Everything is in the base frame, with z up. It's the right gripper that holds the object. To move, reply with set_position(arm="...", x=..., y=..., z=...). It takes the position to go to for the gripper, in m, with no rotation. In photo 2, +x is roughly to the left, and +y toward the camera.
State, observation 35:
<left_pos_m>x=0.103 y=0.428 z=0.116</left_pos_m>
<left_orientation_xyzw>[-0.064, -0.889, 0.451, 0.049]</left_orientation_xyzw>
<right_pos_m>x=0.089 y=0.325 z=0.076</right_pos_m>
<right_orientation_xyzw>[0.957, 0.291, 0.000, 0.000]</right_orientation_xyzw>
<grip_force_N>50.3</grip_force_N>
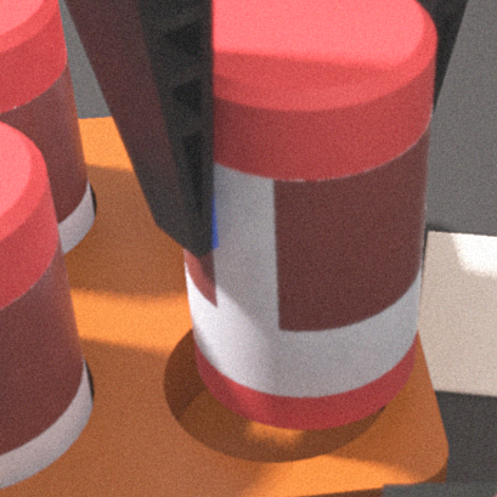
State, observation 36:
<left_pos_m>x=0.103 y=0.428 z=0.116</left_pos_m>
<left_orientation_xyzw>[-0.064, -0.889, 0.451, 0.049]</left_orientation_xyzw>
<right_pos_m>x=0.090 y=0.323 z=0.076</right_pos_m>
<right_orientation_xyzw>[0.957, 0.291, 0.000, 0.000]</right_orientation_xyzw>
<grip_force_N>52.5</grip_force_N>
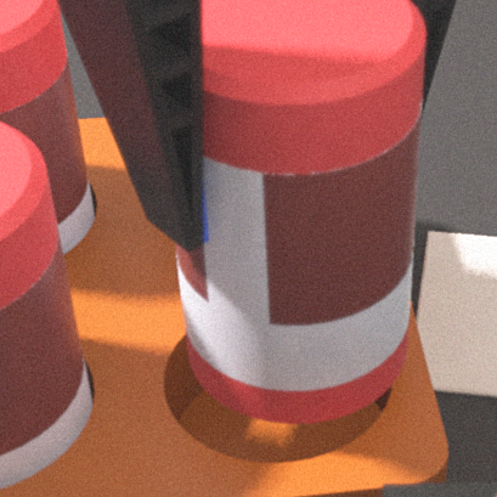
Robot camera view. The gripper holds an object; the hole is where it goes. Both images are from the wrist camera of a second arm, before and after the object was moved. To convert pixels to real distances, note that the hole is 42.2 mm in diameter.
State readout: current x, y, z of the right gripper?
x=0.090 y=0.323 z=0.076
